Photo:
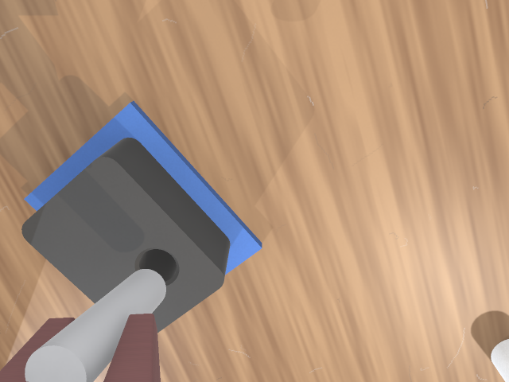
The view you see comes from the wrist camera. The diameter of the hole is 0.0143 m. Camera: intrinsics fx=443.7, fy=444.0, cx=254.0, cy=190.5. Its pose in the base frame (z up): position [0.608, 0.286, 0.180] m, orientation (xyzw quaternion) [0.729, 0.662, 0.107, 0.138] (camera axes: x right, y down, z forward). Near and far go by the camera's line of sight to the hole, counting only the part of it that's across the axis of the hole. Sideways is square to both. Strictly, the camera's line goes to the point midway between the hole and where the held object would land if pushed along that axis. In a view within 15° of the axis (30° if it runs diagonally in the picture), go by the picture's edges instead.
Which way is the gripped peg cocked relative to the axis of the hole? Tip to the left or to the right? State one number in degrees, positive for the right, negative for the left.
10
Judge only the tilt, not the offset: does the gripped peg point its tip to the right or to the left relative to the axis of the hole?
Right
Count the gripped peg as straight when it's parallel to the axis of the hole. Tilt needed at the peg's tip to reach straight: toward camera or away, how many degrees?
Toward, 11°
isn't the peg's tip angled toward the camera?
no
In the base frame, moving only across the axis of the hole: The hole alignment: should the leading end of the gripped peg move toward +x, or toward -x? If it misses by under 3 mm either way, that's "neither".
neither
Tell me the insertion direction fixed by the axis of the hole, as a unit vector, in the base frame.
[0.00, 0.00, -1.00]
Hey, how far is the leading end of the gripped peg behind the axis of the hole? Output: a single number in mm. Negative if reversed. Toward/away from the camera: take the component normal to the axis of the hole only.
-1.2
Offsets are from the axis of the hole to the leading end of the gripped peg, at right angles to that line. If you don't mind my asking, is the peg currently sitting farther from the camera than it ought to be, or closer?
closer
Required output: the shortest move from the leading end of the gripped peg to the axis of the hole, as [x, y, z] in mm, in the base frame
[1.1, -0.4, 0.0]
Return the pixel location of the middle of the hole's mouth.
(157, 267)
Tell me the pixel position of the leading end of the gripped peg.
(146, 288)
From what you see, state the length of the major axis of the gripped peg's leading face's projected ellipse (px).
40
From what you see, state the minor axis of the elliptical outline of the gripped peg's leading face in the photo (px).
38
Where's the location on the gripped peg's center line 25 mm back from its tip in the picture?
(116, 317)
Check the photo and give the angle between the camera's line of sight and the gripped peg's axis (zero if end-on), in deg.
26
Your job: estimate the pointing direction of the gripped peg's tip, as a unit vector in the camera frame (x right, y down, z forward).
[0.10, -0.11, 0.99]
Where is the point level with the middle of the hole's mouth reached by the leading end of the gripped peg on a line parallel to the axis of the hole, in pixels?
(157, 264)
